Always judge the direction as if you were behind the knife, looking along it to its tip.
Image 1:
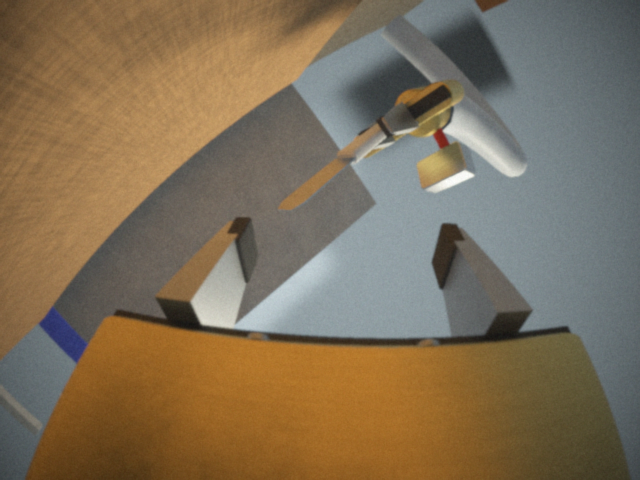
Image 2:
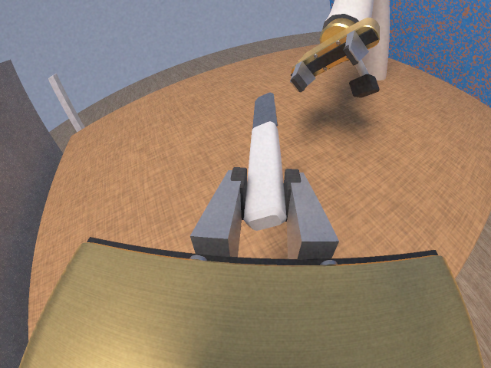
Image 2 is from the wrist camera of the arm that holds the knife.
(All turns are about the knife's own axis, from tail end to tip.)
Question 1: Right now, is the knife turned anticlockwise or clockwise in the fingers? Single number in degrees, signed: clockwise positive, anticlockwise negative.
-25.9
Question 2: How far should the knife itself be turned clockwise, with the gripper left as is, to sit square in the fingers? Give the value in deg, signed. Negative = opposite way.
25.9
